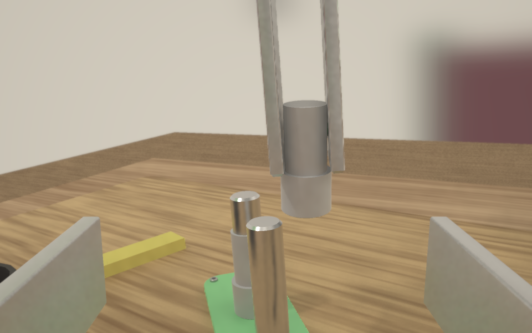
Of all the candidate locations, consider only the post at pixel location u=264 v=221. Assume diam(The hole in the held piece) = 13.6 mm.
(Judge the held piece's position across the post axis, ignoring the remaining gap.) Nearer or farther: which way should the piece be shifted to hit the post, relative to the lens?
Nearer

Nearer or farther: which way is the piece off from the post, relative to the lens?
Farther

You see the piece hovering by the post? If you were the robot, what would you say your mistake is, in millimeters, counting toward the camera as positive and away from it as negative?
-6 mm

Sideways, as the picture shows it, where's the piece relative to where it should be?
Too far right

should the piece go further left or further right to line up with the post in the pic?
further left

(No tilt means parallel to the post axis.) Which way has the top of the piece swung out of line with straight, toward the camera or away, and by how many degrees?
Toward the camera, 4°

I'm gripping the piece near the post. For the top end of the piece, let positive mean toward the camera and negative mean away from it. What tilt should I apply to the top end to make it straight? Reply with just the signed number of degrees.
-4

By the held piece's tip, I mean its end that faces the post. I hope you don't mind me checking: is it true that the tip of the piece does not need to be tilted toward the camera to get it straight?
No

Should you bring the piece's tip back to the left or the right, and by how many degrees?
The right, 2°
